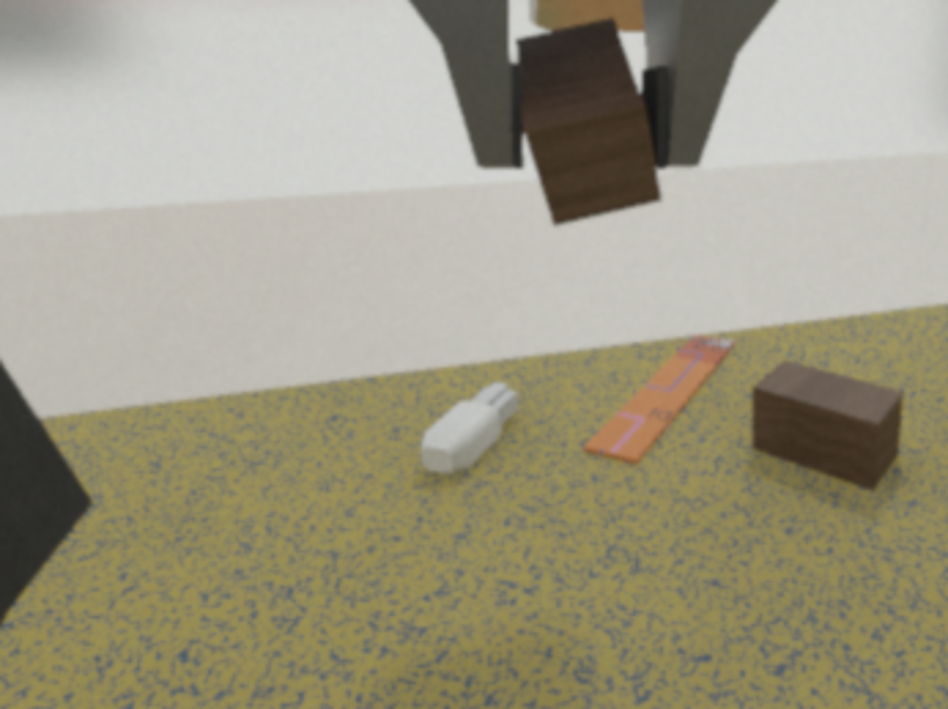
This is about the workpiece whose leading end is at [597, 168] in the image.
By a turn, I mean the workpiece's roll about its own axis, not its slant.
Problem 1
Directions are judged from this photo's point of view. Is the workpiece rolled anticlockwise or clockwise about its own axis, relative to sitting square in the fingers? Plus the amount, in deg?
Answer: anticlockwise, 15°
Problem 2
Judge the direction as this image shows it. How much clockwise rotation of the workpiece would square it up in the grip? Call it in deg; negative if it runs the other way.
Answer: 15
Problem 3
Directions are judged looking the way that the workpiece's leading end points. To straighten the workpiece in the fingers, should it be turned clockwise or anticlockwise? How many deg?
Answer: anticlockwise, 15°
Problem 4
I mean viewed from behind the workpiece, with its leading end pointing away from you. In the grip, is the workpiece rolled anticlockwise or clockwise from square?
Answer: clockwise
